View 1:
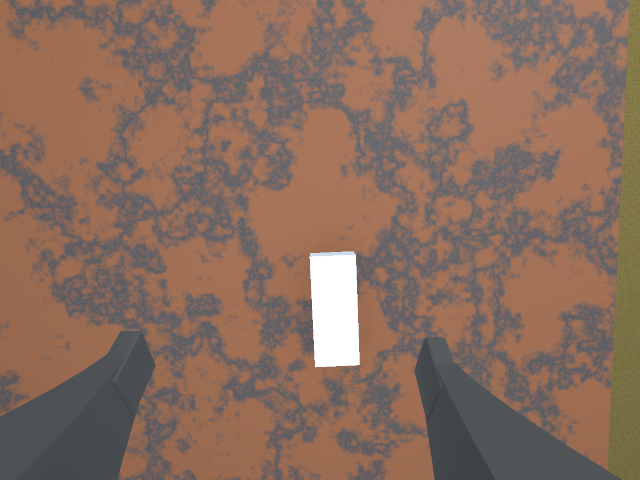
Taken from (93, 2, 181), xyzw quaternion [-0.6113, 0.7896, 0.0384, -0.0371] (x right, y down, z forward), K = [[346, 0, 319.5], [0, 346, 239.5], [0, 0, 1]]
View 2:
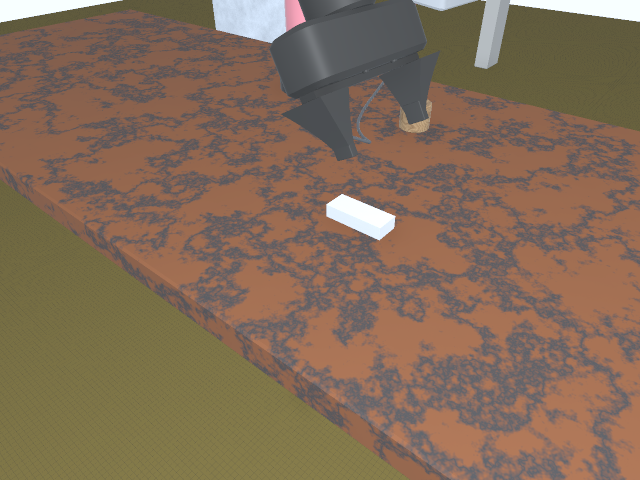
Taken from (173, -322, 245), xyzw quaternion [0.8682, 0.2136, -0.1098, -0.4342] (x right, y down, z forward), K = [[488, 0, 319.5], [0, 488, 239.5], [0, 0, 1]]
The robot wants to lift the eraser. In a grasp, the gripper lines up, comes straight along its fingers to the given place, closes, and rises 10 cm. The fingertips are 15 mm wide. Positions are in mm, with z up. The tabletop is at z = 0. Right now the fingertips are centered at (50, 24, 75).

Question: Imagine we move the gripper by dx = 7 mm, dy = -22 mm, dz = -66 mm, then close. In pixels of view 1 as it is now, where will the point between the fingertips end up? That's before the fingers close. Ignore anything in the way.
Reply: (335, 273)

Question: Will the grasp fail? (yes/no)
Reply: no
